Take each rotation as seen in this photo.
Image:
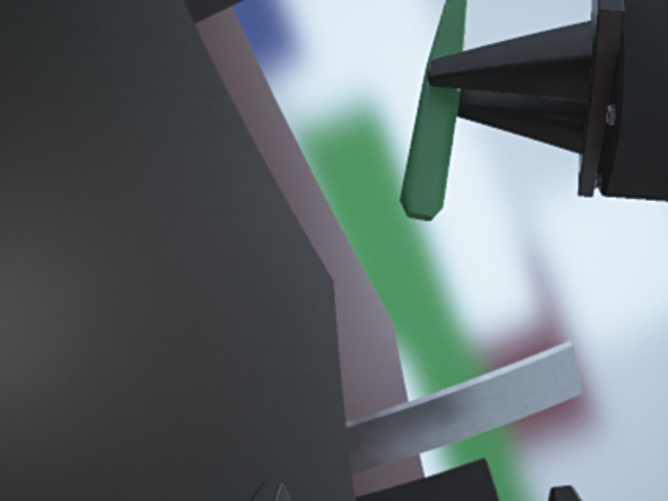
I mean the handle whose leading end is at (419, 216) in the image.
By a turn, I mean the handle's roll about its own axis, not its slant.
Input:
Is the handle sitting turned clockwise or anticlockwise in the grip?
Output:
Clockwise
